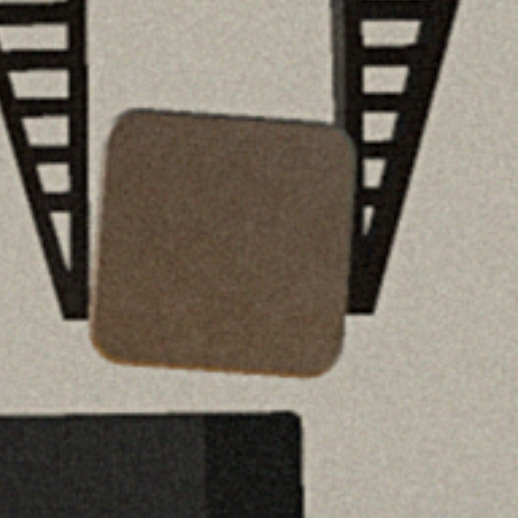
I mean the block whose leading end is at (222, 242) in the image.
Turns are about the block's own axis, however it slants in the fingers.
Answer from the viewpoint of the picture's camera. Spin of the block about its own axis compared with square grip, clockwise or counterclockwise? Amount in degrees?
5.0° clockwise
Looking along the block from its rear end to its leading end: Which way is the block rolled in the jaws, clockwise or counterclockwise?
Counterclockwise
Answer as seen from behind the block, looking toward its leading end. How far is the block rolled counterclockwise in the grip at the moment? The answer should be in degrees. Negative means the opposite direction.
+5.0
